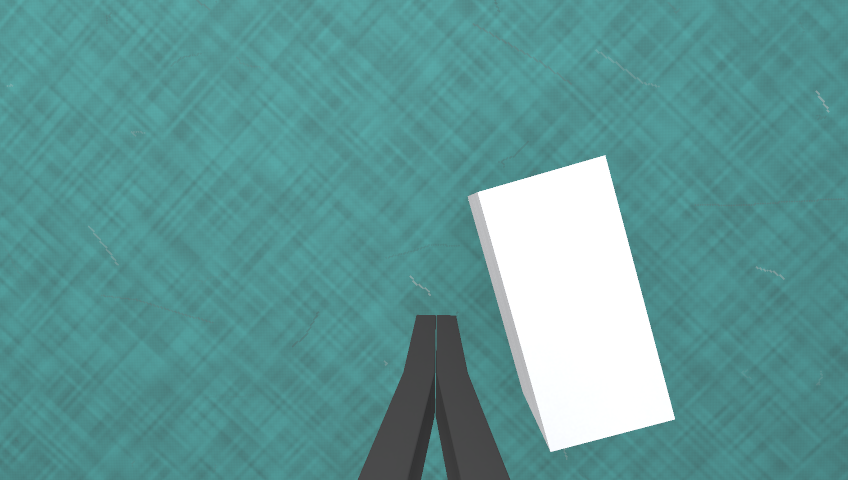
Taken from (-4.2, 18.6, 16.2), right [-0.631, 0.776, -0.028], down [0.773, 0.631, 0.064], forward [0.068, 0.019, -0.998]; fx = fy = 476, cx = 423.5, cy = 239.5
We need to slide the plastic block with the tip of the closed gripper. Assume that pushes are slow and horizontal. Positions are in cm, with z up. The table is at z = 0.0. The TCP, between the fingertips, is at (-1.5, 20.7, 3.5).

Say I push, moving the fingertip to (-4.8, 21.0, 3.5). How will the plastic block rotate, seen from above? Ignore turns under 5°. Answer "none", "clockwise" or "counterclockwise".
clockwise

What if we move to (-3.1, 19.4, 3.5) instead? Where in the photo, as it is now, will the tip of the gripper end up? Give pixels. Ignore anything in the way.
(435, 263)

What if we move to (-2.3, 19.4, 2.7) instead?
(418, 278)
